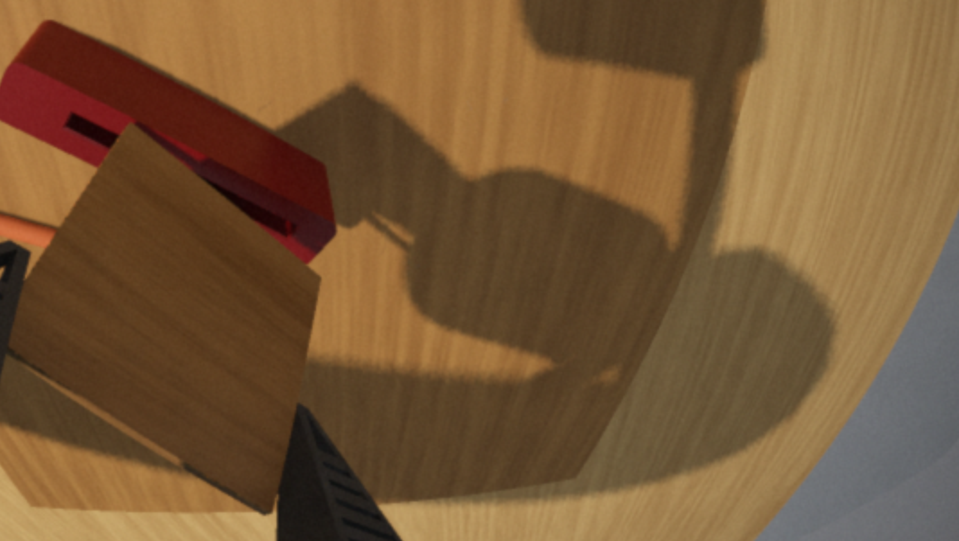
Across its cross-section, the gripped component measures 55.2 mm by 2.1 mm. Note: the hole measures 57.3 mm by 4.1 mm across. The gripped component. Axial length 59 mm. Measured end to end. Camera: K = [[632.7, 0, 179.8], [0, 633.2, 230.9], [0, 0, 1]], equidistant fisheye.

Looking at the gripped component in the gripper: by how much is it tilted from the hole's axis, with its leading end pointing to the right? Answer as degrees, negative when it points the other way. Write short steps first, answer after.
Leading end at [228, 205]
50 mm back along its center line: [157, 392]
If it were straight, that would be at [218, 395]
The difference has a component of 61.5 px to the left
At about 6.26 px/mm, that's 61.5 / 6.26 = 9.8 mm
Its tail end leans asin(9.8 / 50) = 11° that way, so its leading end points to the right
Answer: 11
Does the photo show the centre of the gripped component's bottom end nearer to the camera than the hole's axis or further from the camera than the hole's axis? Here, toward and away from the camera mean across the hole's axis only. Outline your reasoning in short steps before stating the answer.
Leading end at [228, 205], hole at [185, 178]
Gap along the axis ≈ 5.4 mm
Pushed straight in, it lands at [229, 190]
Its miss has a component of 7.5 px further from the camera
Scale that way ≈ 3.69 px/mm
Offset = 7.5 / 3.69 = 2.0 mm
Answer: Further
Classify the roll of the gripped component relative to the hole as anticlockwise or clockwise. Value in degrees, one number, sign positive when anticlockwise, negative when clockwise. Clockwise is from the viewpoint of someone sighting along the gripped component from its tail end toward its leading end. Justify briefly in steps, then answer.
Across its leading end, its midline runs from [129, 125] to [317, 277]
Matched to the hole, that would run from [120, 137] to [329, 269]
So it's rolled about 8° clockwise
Answer: -8
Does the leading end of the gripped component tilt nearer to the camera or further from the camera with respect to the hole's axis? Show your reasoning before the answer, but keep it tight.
If it were straight, the gripped component would be seen about 37° from end-on
It's seen about 40° from end-on
Its tail end leans 40 - 37 = 3° further from the camera, so its leading end points nearer to the camera
Answer: Nearer
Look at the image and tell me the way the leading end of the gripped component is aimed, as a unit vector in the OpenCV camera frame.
[0.28, -0.63, 0.72]
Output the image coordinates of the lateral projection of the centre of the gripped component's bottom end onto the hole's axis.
[183, 193]
